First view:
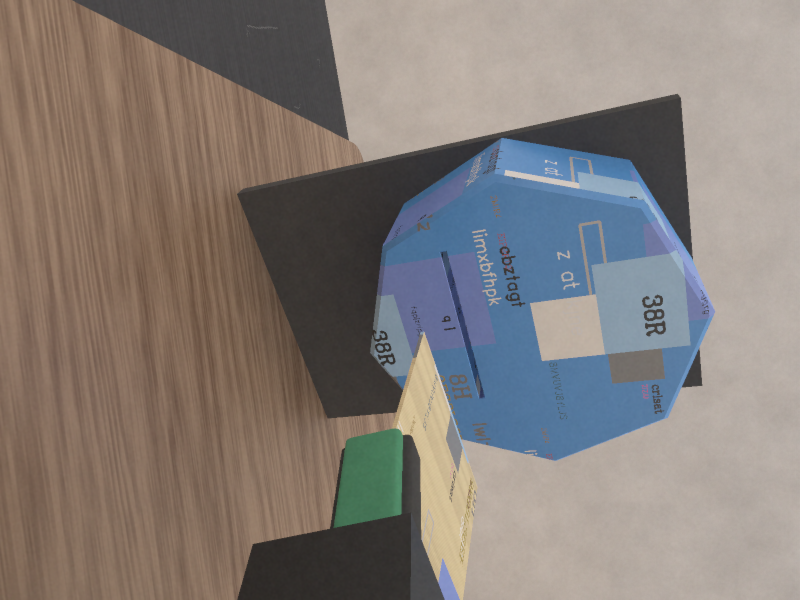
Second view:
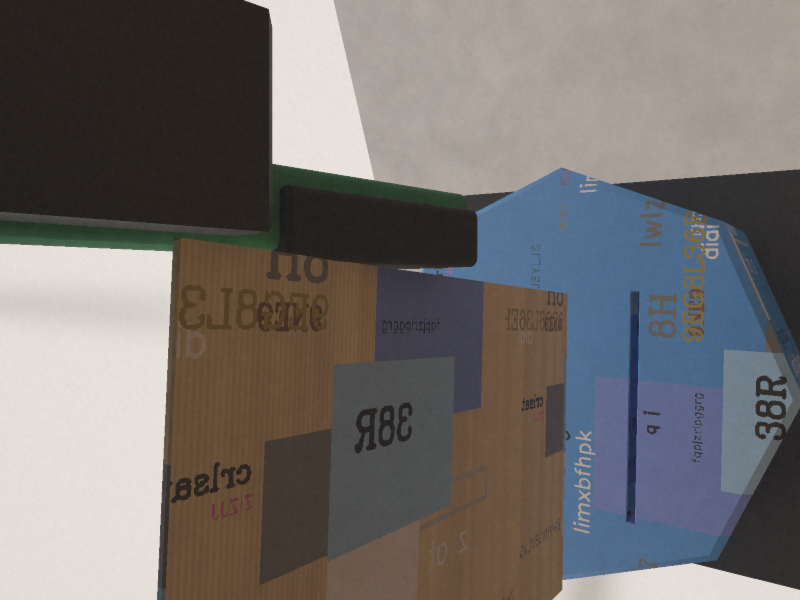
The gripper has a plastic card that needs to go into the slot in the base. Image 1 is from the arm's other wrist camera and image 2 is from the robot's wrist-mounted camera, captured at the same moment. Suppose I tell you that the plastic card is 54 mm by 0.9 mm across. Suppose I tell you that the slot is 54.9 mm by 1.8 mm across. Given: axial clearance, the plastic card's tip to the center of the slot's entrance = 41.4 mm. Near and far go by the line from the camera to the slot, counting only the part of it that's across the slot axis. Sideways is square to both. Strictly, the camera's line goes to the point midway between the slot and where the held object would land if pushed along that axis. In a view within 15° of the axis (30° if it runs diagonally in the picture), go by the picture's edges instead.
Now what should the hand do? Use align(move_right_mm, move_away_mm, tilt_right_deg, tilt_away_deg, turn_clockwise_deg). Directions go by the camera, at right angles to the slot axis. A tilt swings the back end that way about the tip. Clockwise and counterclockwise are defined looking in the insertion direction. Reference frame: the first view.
align(-1.2, 0.5, 0, -3, 1)

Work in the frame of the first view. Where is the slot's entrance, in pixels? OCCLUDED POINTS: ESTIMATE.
[463, 329]

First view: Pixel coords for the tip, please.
[451, 414]

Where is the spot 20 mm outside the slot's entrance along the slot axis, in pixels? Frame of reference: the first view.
[456, 366]

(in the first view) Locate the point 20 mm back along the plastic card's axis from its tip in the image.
[439, 474]

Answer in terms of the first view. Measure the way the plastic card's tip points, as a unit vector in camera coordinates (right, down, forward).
[0.21, -0.54, 0.82]

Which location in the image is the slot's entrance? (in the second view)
[632, 407]

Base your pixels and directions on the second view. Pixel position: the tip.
[563, 439]

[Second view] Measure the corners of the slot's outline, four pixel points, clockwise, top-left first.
[631, 293], [639, 293], [634, 521], [626, 519]

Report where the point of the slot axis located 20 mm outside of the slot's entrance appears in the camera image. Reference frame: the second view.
[606, 421]

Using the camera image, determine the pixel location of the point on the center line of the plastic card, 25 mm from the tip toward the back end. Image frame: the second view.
[506, 462]

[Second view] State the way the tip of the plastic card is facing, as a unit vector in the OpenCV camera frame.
[0.56, 0.05, 0.82]

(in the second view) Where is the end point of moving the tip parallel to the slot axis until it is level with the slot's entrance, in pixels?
[627, 406]

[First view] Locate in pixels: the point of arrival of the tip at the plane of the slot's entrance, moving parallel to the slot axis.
[467, 328]

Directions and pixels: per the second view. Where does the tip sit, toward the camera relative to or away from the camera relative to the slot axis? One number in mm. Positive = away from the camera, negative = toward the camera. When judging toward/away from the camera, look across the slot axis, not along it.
+1.1
